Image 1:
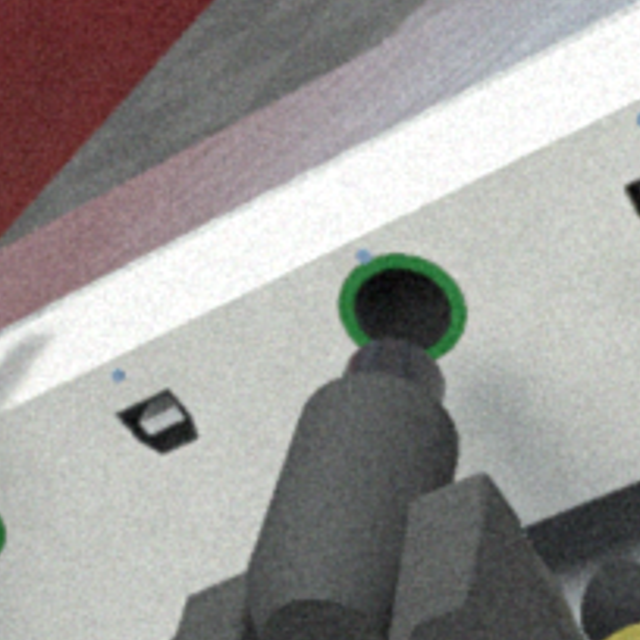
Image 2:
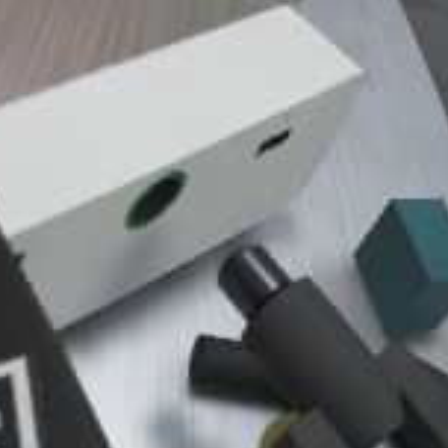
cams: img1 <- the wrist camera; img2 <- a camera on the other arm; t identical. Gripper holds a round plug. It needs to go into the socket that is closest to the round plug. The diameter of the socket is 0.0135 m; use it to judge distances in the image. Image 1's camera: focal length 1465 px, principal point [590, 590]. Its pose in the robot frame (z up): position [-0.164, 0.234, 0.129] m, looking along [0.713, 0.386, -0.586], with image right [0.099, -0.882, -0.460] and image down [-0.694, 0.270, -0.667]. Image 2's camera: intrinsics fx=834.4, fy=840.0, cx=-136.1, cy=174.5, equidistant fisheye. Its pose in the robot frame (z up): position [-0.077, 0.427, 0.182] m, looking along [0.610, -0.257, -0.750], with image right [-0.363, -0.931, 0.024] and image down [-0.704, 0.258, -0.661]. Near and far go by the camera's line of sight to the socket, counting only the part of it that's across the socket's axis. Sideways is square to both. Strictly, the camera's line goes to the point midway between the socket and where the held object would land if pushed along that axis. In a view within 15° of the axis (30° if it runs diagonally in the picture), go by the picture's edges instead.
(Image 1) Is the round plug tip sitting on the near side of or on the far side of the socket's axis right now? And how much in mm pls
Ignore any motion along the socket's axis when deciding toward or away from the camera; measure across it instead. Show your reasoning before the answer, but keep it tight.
Image 1: tip at [396, 375], socket at [402, 311]
Image 2: tip at [234, 259], socket at [156, 200]
Let g be the gap along the axis, d the offset away from image 1's camera, and s the offset to the right in image 1
s ≈ 0.9 mm
In image 1 it looks 7.9 mm out along the axis: 0.52 g + 0.85 d = 7.9
In image 2 it looks 20.5 mm out along the axis: 0.93 g + 0.05 d + 0.36 s = 20.5
Solving: g = 21.9 mm, d = -4.1 mm
So: 4.1 mm to the near side
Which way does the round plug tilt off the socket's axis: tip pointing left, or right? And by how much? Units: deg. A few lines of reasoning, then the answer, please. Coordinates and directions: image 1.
Tip at [396, 375]
30 mm back along its center line: [355, 526]
If it were straight, that would be at [367, 527]
The difference has a component of 11.0 px left
At about 9.32 px/mm, that's 11.0 / 9.32 = 1.2 mm
Its back end leans asin(1.2 / 30) = 2° that way, so its tip points right
So: 2 deg right
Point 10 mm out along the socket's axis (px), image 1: [394, 350]
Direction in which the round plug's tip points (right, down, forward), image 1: [0.05, -0.66, 0.75]
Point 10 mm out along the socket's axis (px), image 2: [184, 232]
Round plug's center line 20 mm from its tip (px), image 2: [293, 331]
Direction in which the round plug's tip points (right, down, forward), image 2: [-0.43, -0.67, 0.61]
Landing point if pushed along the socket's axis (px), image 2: [170, 187]
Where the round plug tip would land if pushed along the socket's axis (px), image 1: [414, 285]
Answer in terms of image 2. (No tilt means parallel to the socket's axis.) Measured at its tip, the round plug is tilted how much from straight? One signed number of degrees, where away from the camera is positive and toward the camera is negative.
+2°
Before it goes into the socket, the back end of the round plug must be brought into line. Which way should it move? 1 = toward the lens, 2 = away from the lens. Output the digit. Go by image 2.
2
